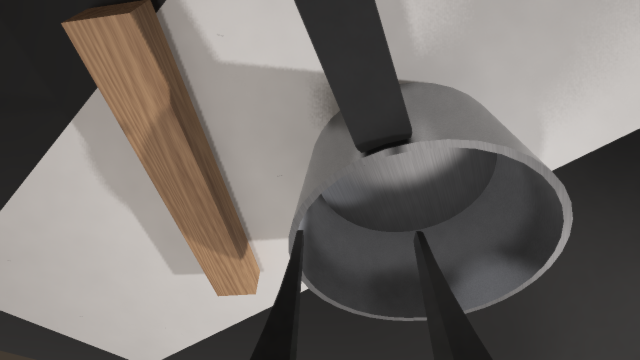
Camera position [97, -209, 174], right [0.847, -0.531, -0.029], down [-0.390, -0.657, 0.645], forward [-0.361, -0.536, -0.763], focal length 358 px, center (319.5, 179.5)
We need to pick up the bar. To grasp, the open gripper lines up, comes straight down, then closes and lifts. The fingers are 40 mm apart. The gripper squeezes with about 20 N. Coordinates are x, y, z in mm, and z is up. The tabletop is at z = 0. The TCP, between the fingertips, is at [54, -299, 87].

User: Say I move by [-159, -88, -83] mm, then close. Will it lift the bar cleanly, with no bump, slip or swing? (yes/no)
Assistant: no
